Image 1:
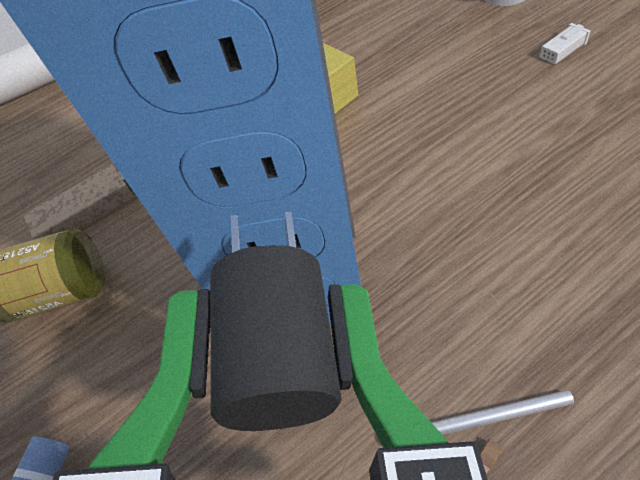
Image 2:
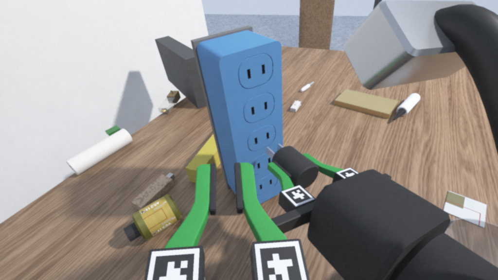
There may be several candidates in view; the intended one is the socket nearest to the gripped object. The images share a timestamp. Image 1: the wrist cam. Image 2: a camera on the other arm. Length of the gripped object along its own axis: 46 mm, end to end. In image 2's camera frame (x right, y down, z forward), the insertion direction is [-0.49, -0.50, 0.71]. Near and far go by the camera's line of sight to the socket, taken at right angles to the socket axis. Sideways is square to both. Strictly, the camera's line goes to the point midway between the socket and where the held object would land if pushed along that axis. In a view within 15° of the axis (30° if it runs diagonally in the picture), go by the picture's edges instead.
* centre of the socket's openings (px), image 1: (244, 172)
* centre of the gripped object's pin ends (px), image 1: (261, 220)
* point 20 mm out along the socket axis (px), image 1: (245, 237)
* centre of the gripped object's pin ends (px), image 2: (272, 147)
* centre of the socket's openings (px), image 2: (261, 138)
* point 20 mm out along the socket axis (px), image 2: (274, 149)
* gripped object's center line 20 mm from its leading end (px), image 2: (286, 160)
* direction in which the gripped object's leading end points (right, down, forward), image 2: [-0.52, -0.49, 0.70]
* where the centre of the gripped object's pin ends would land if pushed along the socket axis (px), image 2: (264, 141)
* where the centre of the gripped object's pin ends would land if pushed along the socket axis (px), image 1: (259, 182)
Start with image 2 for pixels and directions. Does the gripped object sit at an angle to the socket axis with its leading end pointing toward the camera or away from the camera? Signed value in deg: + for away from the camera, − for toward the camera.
-1
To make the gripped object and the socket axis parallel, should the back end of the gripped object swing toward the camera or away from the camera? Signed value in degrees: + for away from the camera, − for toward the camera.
-1
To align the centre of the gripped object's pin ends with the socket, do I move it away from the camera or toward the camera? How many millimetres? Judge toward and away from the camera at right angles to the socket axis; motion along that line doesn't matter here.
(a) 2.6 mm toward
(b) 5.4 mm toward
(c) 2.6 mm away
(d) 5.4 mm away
b
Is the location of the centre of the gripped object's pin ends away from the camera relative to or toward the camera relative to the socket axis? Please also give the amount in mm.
5.4 mm away
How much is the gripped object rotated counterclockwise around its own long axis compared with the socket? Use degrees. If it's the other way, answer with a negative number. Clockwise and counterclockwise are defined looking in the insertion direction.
-13
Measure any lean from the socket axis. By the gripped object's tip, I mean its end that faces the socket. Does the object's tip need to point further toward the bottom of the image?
No
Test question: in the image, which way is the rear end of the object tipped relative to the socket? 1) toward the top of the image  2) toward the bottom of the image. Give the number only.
1
